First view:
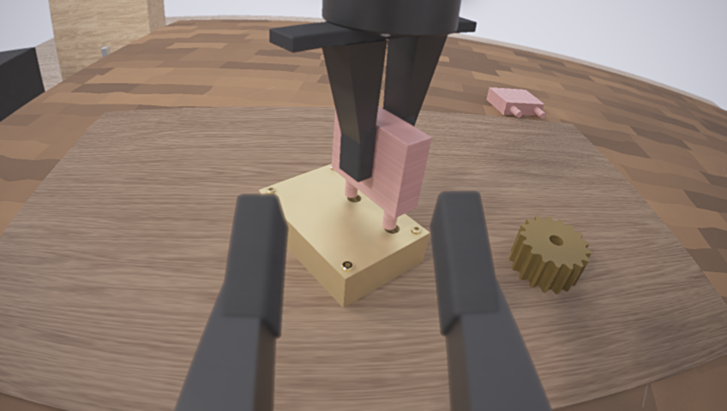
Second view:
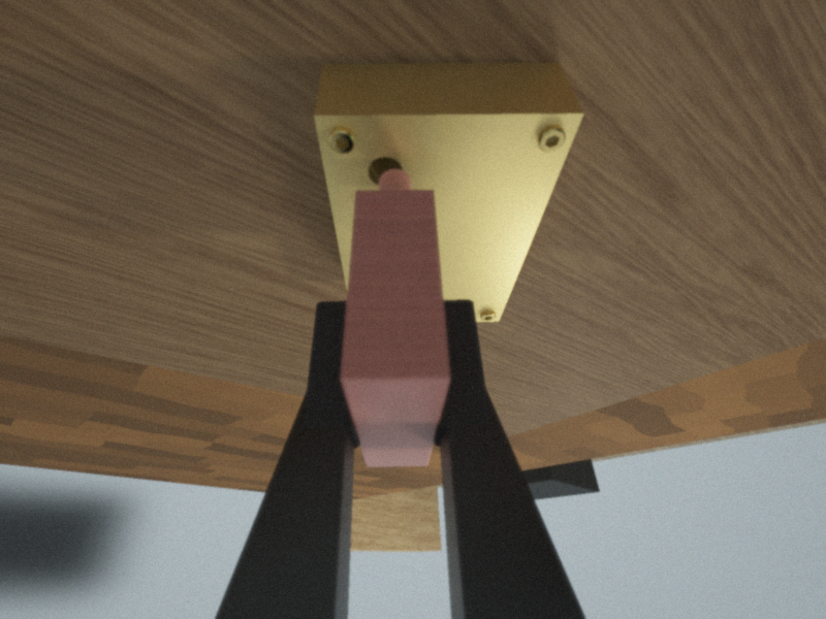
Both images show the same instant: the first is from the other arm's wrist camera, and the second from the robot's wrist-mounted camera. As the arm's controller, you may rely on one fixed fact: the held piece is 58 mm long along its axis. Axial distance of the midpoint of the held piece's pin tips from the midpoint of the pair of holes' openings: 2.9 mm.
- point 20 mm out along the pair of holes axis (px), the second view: (387, 277)
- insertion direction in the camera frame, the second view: [-0.02, -0.84, 0.54]
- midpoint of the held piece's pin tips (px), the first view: (369, 209)
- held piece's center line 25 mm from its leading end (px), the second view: (395, 303)
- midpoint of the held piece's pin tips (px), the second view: (395, 230)

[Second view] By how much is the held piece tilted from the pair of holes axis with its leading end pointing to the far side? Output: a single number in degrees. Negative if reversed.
+1
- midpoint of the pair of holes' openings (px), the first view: (372, 212)
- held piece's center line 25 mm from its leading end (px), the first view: (373, 172)
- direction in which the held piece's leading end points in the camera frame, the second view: [-0.01, -0.83, 0.56]
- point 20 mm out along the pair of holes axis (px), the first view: (375, 183)

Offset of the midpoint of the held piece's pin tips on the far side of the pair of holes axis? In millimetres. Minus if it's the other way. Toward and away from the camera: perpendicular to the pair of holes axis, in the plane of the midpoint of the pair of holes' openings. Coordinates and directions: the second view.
+0.6

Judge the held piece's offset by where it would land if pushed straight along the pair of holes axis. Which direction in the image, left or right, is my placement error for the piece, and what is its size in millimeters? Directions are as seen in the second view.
Right, 2.4 mm
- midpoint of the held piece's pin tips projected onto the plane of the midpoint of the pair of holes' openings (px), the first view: (368, 213)
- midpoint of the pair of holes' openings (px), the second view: (387, 221)
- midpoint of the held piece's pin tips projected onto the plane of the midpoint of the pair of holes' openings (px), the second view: (395, 223)

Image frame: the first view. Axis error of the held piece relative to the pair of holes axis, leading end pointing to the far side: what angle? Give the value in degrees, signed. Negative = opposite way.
0
